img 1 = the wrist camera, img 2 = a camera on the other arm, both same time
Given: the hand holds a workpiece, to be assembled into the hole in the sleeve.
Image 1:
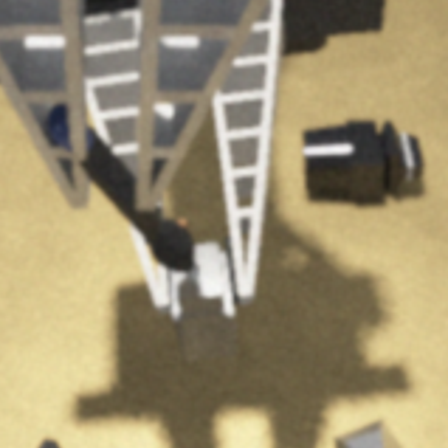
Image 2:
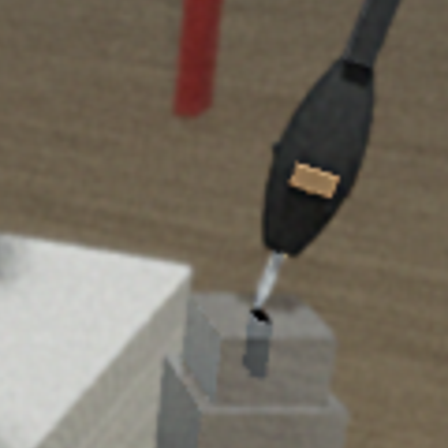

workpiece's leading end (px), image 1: [197, 276]
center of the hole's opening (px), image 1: [197, 270]
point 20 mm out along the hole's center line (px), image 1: [187, 217]
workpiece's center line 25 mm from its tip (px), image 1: [150, 221]
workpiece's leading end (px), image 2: [256, 306]
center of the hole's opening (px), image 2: [260, 315]
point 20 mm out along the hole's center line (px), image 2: [287, 97]
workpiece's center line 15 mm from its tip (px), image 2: [319, 152]
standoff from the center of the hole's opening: 0.3 mm
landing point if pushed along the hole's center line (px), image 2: [256, 309]
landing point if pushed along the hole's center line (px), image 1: [197, 276]
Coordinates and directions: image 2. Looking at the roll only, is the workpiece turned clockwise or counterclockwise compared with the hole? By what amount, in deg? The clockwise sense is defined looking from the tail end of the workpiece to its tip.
Unclear from this view: probably between 33° clockwise and 5° counterclockwise. A closer look or another angle would help.
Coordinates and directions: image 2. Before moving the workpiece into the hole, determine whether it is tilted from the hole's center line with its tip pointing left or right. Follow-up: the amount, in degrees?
left, 15°
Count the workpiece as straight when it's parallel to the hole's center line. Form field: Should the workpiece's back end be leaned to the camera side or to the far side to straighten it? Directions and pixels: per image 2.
The back end should be leaned 8° to the camera side.
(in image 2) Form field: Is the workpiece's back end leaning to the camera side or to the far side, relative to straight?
The back end leans 8° to the far side.
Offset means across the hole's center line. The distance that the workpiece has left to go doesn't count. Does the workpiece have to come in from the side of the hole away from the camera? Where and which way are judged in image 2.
Yes
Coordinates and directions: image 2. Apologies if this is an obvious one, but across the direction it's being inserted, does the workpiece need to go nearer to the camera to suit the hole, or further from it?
nearer
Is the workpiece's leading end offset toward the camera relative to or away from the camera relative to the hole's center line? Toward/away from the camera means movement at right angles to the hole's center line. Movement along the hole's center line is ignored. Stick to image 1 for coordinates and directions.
toward
